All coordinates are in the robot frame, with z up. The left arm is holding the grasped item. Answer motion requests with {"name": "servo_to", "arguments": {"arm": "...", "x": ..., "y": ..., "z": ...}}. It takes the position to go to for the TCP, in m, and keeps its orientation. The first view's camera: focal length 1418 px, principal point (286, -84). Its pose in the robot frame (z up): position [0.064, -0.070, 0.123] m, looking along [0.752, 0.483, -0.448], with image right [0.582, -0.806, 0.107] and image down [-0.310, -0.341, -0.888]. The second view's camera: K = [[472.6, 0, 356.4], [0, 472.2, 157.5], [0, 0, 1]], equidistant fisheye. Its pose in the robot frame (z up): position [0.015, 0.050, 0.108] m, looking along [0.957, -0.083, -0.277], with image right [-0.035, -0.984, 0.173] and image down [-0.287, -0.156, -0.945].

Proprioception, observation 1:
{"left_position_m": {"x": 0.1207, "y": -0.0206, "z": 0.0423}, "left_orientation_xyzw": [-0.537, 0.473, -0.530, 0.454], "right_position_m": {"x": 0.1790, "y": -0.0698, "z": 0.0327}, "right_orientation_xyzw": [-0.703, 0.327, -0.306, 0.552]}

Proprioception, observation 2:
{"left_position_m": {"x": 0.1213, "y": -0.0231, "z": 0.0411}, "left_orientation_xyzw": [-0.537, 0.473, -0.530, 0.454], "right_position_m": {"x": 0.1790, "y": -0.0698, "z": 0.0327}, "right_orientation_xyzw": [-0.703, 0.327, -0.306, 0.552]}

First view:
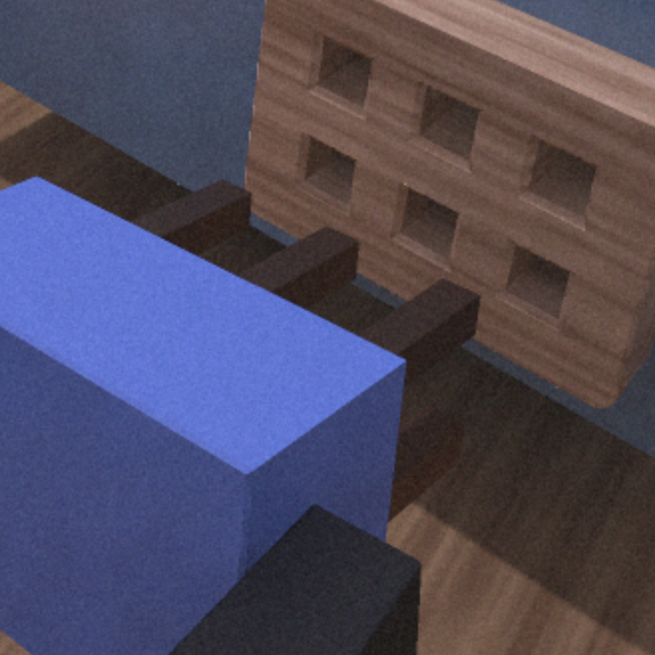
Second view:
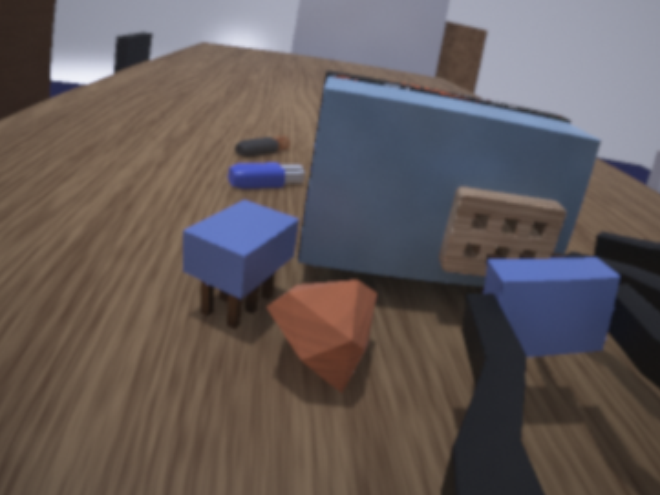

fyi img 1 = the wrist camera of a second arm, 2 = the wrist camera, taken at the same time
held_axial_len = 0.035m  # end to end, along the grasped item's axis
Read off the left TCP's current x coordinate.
0.1213
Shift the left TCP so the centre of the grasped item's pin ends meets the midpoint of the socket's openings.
{"name": "servo_to", "arguments": {"arm": "left", "x": 0.1393, "y": -0.0219, "z": 0.0452}}
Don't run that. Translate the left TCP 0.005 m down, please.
{"name": "servo_to", "arguments": {"arm": "left", "x": 0.1213, "y": -0.0231, "z": 0.0361}}
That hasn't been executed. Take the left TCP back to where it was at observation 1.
{"name": "servo_to", "arguments": {"arm": "left", "x": 0.1207, "y": -0.0206, "z": 0.0423}}
